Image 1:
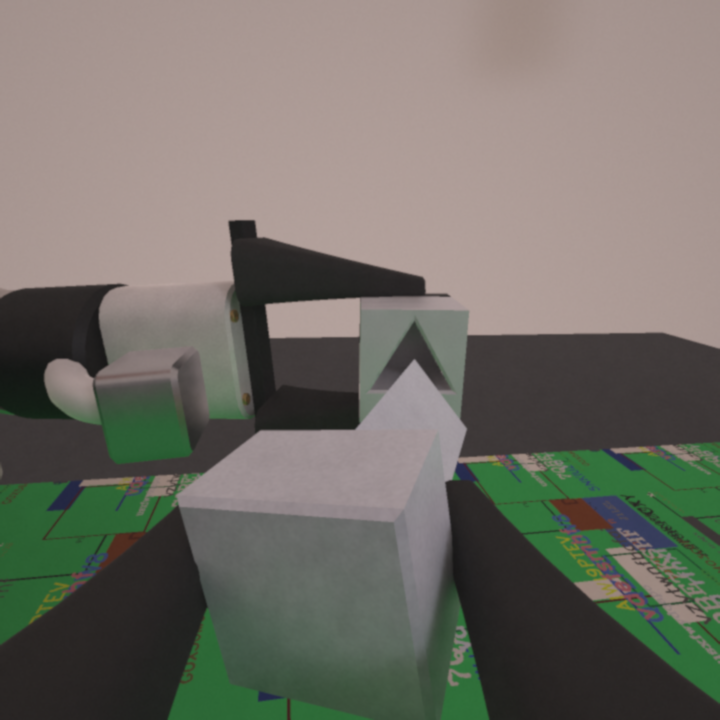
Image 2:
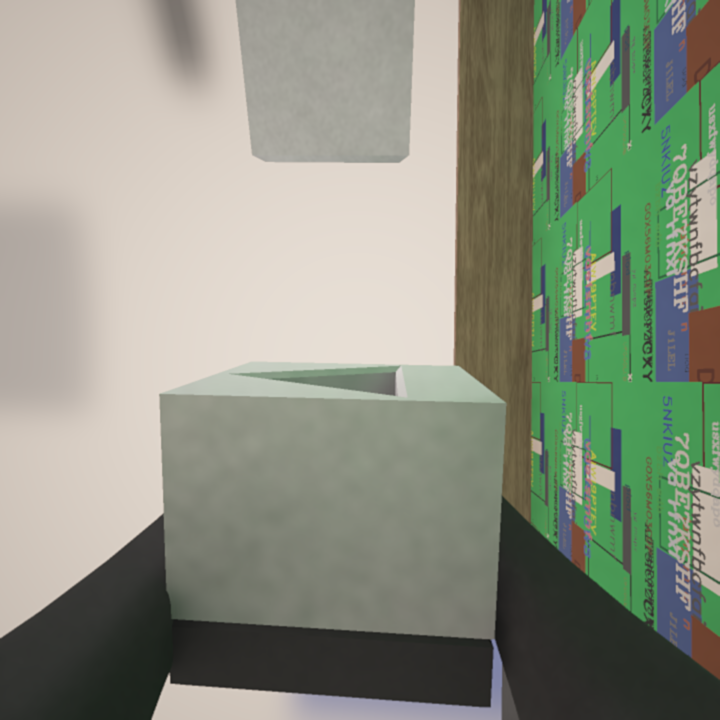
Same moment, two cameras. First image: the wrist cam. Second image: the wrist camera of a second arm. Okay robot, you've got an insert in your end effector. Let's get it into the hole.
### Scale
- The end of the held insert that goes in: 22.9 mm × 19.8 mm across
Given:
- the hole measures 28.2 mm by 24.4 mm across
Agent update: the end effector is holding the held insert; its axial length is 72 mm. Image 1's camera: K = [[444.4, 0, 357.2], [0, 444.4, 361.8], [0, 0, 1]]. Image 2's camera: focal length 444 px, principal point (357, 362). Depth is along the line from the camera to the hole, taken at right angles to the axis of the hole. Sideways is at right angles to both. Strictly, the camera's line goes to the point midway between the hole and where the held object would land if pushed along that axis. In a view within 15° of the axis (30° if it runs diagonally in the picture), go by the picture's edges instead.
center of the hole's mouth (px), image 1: (412, 368)
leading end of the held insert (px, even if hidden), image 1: (421, 405)
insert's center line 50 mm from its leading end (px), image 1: (359, 512)
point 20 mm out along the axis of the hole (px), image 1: (420, 389)
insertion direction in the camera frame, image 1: [0.00, -0.29, 0.96]
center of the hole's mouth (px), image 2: (343, 376)
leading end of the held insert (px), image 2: (346, 160)
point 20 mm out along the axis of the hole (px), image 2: (345, 243)
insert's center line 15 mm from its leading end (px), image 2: (344, 31)
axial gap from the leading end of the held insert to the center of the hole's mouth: 31 mm
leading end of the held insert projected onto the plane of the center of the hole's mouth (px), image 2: (344, 377)
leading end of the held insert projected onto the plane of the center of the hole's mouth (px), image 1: (408, 369)
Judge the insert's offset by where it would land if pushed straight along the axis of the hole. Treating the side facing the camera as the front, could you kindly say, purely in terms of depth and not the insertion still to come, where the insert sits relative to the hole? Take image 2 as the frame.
In front of it
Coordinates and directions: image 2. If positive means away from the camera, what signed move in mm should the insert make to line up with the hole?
+1 mm
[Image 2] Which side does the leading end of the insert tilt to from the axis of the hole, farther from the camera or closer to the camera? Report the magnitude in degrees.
farther, 20.0°
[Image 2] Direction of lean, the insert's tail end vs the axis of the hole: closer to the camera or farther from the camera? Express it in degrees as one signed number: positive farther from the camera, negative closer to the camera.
-20.0
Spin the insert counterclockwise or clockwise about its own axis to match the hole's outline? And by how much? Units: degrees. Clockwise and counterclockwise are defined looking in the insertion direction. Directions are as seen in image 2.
clockwise, 10.4°
